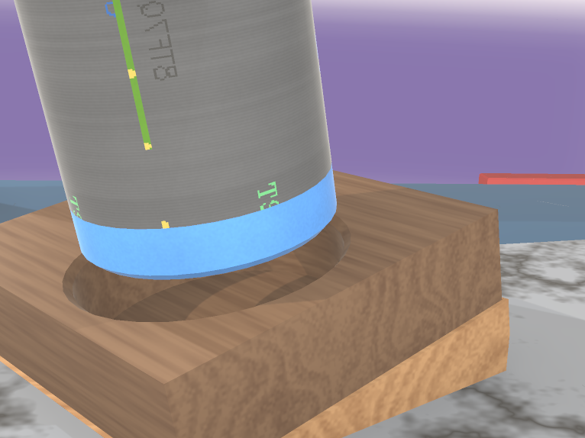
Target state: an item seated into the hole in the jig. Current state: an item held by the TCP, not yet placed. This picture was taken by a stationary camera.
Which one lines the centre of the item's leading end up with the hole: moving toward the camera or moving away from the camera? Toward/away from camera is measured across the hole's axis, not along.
away

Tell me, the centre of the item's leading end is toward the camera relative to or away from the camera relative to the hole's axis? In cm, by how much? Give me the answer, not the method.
toward, 0.1 cm

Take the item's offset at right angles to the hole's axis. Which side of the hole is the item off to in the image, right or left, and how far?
Right, 2 mm

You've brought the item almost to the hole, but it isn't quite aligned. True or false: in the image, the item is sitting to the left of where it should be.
False

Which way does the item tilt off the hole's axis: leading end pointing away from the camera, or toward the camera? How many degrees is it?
0°
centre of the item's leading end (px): (211, 226)
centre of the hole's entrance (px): (208, 252)
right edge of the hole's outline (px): (340, 228)
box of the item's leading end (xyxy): [91, 185, 329, 279]
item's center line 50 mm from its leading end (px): (173, 28)
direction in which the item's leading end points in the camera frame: [0.11, 0.90, 0.43]
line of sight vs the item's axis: 69°
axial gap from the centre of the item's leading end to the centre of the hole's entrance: 0.7 cm
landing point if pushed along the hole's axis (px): (216, 252)
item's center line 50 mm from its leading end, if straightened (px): (173, 28)
